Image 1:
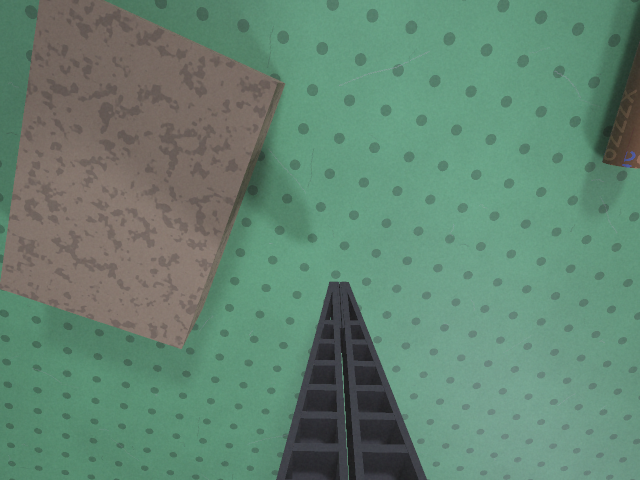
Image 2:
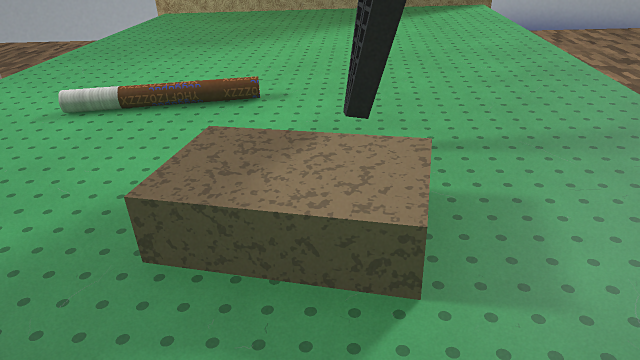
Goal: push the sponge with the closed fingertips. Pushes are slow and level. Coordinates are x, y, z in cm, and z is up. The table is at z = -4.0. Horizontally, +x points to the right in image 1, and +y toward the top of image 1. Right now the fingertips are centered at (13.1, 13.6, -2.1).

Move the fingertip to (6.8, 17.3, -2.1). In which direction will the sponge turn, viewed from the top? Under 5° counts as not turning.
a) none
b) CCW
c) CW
a

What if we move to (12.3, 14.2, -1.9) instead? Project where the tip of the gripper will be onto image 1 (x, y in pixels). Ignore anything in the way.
(318, 283)
